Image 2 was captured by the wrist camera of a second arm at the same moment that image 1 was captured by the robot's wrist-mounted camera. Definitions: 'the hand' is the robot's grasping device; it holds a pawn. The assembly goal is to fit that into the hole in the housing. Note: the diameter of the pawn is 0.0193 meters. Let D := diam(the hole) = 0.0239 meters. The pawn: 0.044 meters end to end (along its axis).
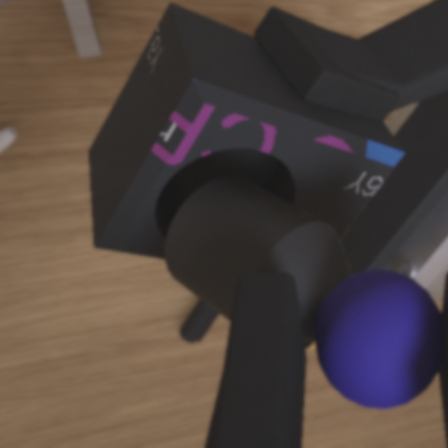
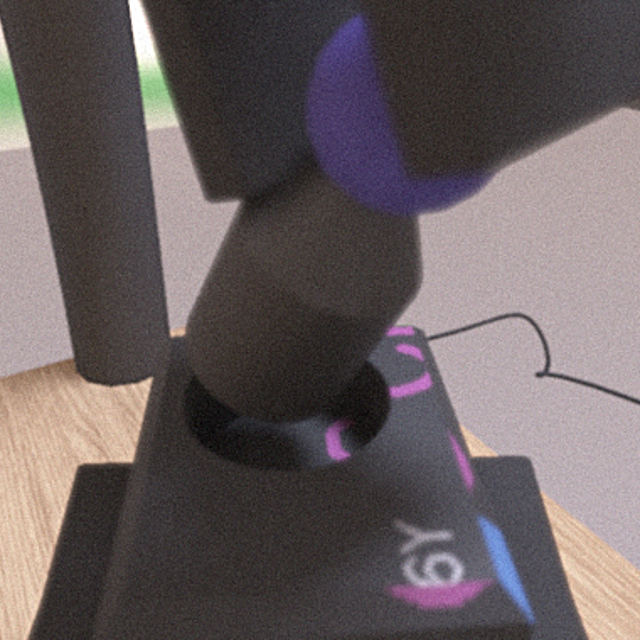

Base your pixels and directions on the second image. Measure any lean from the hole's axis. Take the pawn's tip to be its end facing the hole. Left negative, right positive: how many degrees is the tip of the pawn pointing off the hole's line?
-22°
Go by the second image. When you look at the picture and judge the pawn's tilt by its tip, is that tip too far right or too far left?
The tip is too far left.
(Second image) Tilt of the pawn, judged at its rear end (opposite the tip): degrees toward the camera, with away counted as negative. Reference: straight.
20°
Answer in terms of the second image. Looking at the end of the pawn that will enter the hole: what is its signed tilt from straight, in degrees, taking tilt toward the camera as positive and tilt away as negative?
-20°
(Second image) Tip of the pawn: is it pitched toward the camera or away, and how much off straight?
Away, 20°
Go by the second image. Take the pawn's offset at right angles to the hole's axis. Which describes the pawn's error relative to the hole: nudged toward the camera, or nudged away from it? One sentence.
It's nudged away from the camera.
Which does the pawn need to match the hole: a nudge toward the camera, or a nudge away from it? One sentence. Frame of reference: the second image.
It needs a nudge toward the camera.
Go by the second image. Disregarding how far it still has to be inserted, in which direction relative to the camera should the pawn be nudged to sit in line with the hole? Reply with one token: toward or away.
toward
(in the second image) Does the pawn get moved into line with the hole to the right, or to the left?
right
